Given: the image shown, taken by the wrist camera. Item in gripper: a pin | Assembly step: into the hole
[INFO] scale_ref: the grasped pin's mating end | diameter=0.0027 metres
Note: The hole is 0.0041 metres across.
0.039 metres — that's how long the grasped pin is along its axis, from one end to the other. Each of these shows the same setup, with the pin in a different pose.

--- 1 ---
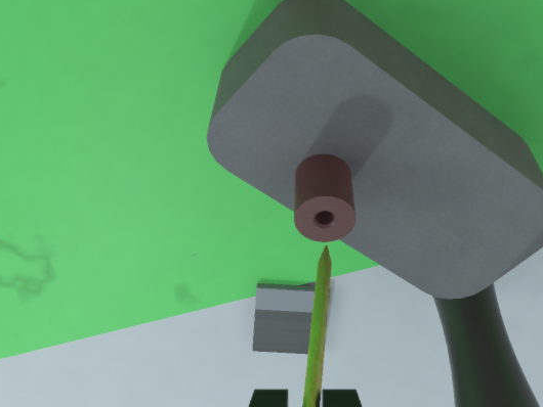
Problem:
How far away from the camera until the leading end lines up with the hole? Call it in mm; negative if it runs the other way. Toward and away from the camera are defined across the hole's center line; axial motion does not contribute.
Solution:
3
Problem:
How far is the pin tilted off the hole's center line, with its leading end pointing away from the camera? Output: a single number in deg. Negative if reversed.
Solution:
-4
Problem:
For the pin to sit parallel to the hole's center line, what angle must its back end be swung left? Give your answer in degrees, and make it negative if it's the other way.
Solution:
-6
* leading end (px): (326, 246)
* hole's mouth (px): (324, 219)
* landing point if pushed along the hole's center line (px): (324, 208)

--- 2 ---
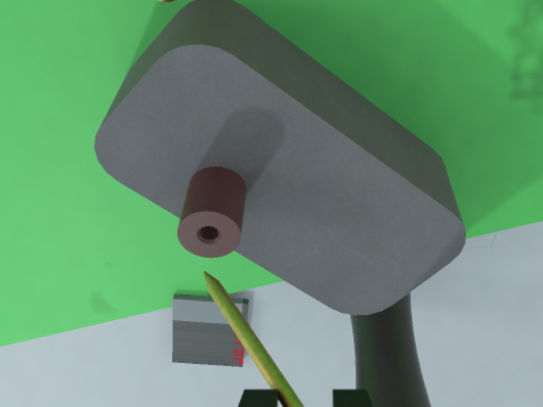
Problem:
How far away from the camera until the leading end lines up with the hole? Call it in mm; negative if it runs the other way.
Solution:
1
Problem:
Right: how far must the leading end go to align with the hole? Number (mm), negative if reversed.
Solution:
0
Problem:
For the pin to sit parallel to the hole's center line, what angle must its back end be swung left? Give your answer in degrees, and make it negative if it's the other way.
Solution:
34
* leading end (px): (204, 271)
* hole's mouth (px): (209, 235)
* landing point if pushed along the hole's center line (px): (211, 230)

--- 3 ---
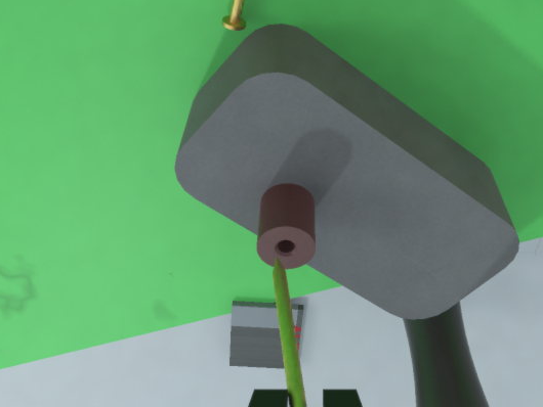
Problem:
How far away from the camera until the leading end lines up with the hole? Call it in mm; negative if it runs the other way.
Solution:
10
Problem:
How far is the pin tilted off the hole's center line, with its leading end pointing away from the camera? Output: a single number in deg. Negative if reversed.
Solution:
3
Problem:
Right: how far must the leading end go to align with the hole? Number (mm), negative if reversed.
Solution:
2
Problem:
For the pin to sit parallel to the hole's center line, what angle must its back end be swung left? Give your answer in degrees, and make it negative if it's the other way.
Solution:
8
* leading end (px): (276, 257)
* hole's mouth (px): (286, 248)
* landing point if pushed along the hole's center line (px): (279, 215)

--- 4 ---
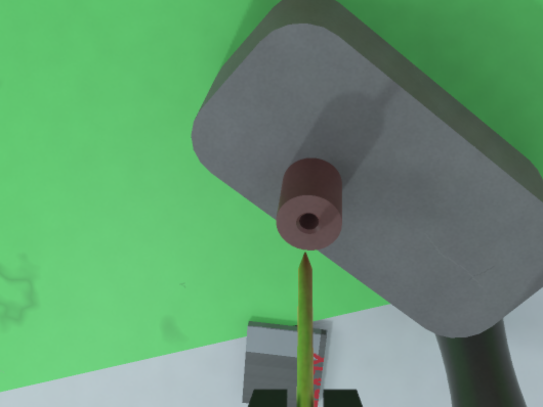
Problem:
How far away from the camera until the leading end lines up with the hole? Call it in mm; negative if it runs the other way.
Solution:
-5
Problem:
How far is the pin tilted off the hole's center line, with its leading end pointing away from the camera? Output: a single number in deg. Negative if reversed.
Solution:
-7
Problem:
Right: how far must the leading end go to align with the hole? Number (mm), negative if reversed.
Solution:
0
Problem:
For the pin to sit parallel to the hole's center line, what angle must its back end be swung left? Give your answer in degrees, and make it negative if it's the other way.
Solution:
4
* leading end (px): (305, 252)
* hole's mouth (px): (308, 223)
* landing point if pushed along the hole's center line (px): (306, 244)
